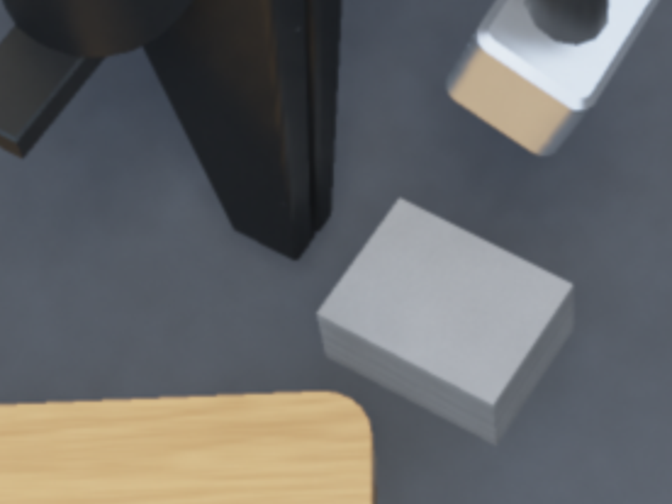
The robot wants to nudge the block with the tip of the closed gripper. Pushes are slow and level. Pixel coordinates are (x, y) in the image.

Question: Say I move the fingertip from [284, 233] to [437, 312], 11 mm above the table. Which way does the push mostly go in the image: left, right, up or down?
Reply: right

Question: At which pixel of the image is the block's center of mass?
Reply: [447, 320]

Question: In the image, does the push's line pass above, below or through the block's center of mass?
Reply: Through it

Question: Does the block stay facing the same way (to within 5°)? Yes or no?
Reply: Yes
